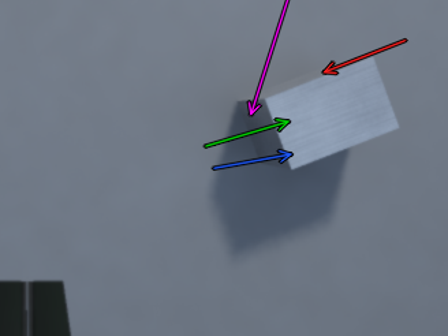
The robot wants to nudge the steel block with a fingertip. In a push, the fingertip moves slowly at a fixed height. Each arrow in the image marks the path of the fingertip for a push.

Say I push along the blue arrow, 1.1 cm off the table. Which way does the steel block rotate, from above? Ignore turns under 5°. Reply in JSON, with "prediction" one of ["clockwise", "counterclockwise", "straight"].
{"prediction": "counterclockwise"}
